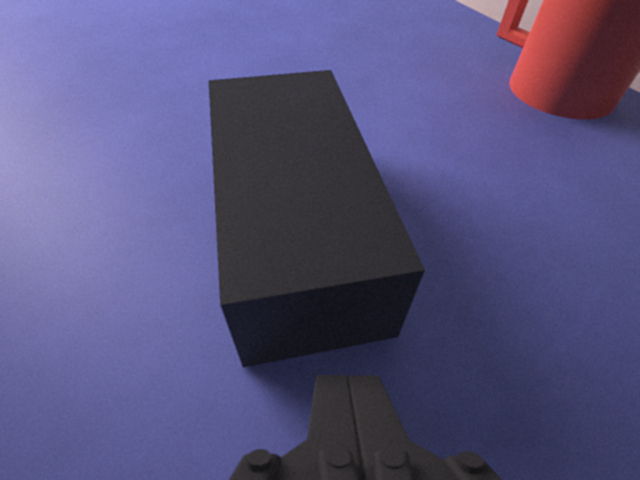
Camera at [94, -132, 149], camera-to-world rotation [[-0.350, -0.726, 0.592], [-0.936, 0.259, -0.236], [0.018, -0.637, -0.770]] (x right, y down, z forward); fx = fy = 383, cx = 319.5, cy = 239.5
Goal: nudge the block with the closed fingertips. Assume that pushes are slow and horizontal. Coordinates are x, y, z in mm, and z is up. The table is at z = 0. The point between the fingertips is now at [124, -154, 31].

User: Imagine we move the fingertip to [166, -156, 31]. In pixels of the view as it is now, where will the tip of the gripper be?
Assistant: [306, 286]

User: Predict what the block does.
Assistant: It slides along with almost no turn.

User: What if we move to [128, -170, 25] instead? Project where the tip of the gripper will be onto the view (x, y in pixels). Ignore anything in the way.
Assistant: [386, 376]

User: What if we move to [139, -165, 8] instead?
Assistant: [353, 368]

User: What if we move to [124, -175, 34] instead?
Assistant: [412, 373]

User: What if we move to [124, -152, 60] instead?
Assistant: [348, 366]

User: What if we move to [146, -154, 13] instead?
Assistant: [319, 357]
